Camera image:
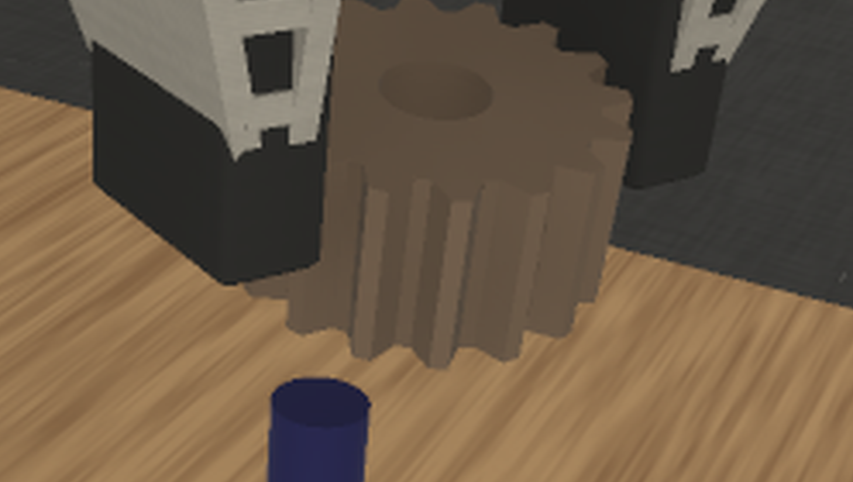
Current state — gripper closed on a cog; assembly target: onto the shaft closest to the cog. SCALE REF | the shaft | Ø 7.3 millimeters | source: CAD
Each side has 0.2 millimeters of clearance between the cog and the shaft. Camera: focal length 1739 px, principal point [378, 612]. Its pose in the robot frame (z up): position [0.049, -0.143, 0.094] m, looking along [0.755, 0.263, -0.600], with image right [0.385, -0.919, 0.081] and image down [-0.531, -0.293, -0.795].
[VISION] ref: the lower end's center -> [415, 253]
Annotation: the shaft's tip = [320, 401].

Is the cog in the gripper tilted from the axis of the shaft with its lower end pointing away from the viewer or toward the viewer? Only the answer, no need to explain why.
Away
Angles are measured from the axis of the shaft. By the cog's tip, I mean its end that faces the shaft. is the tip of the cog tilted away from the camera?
yes
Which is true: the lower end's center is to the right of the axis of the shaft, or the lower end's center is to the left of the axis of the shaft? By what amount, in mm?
Right, 5.9 mm
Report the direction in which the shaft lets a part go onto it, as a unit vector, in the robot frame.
[0.00, 0.00, -1.00]
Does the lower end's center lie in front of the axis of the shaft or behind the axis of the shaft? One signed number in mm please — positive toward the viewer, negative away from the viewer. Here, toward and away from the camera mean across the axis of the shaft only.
-4.8
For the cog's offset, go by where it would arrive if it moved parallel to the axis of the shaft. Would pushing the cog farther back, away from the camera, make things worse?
Yes
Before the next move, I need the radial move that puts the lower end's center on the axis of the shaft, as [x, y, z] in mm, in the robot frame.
[-6.6, 3.8, 0.0]
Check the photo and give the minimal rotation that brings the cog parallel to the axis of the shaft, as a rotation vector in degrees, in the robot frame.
[-4, 8, 0]
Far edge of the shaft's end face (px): [323, 377]
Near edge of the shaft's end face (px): [317, 427]
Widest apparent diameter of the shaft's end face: 100 px
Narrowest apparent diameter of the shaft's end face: 50 px
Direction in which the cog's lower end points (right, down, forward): [-0.09, 0.70, 0.71]
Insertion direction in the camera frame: [-0.08, 0.80, 0.60]
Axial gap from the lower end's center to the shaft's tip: 9.9 mm
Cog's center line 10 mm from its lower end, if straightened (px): [429, 117]
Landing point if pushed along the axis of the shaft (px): [403, 376]
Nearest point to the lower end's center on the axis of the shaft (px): [329, 276]
